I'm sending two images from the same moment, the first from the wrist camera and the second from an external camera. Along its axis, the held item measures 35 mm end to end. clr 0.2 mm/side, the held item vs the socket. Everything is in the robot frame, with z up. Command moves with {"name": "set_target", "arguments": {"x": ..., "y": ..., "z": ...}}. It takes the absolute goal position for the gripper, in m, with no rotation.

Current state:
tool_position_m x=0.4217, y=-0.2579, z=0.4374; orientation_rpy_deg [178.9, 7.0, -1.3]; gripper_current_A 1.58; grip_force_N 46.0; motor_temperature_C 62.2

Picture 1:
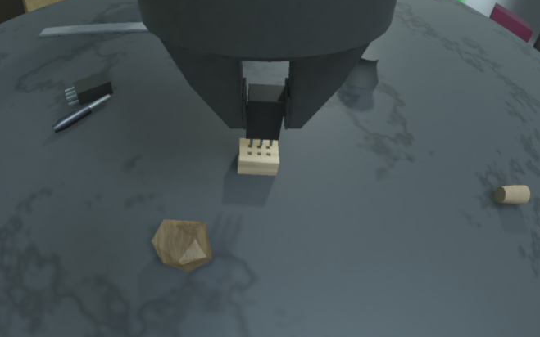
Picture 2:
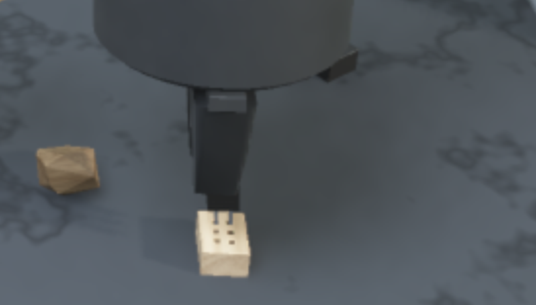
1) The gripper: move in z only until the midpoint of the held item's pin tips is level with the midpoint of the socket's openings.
{"name": "set_target", "arguments": {"x": 0.4217, "y": -0.2579, "z": 0.4288}}
